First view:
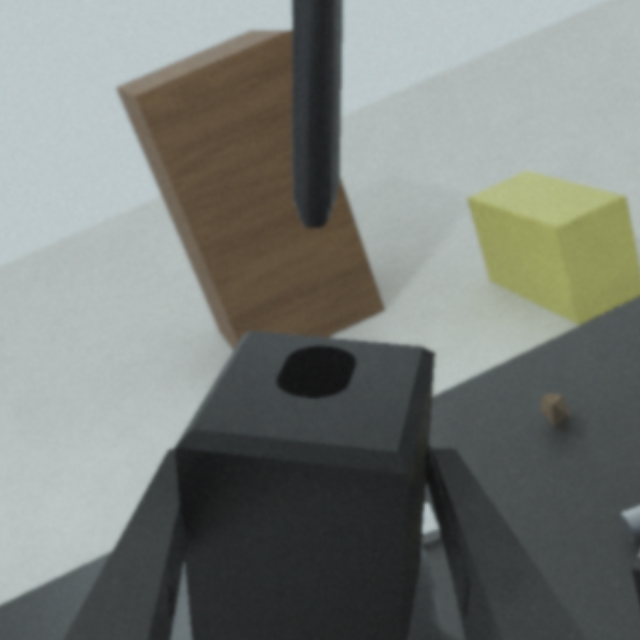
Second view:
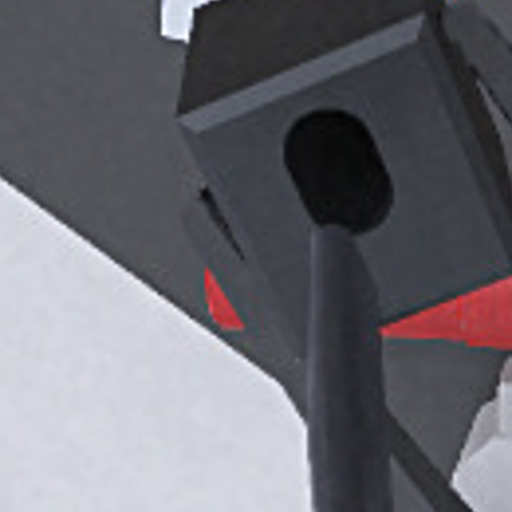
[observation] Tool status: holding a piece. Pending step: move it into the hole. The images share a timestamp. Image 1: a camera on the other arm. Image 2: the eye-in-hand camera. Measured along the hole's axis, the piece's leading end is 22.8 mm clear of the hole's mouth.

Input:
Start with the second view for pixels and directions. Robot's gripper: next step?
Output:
It's lined up and straight, so guide it straight in.
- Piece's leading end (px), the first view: [316, 220]
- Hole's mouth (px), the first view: [317, 370]
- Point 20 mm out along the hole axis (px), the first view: [317, 239]
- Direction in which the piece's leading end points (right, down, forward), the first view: [0.01, 0.86, 0.50]
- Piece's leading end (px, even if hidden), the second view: [342, 256]
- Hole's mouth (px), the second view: [338, 173]
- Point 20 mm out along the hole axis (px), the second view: [340, 242]
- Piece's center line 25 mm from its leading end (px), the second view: [346, 360]
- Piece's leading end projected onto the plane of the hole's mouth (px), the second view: [339, 175]
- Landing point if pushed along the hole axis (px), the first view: [316, 371]
